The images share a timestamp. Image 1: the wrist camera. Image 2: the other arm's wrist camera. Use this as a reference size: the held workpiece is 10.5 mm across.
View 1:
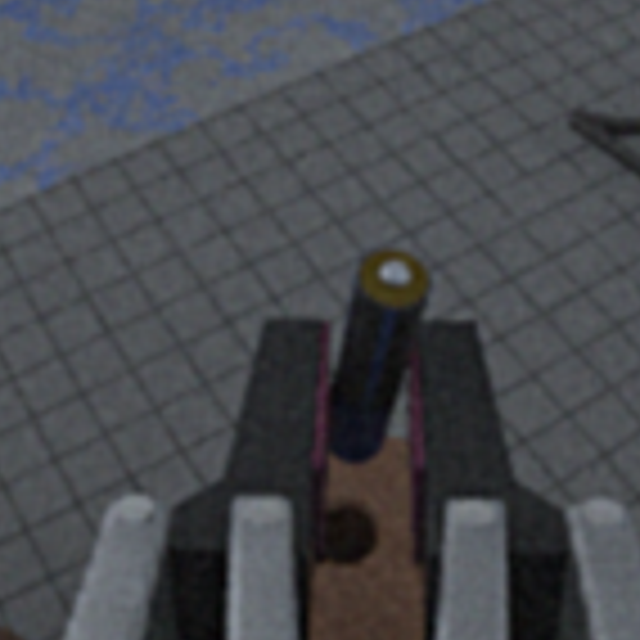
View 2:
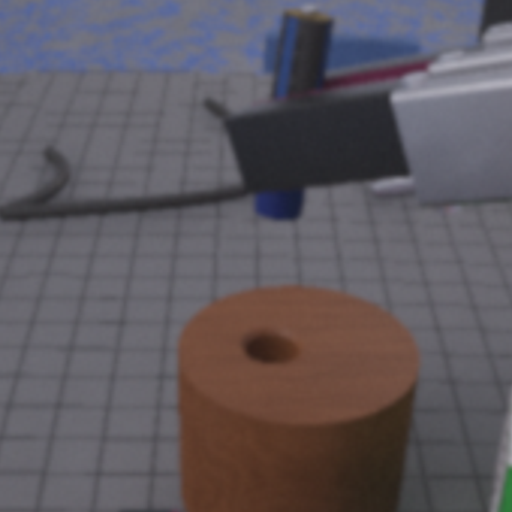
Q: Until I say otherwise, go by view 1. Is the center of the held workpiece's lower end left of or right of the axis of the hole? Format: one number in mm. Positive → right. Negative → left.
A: 2

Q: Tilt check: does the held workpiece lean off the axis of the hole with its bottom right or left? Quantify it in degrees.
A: Left, 8°
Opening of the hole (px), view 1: (345, 532)
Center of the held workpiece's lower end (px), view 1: (353, 437)
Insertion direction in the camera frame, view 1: [0.01, 0.65, 0.76]
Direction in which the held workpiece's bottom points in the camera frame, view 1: [-0.13, 0.62, 0.77]
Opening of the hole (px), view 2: (272, 345)
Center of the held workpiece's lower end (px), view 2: (277, 213)
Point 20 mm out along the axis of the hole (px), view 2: (276, 269)
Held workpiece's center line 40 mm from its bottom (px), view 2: (306, 32)
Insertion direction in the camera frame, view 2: [-0.09, 0.77, 0.63]
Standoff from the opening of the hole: 33 mm
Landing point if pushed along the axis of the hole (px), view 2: (271, 340)
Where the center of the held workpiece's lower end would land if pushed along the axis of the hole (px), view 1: (354, 526)

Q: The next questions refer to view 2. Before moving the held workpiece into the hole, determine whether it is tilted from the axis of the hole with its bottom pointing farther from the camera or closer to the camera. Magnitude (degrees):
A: Closer, 6°

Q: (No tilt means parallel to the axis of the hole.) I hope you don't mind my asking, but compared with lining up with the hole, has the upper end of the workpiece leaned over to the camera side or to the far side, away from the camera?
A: Far side

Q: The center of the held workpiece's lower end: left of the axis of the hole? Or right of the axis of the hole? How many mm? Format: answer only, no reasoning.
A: 0 mm
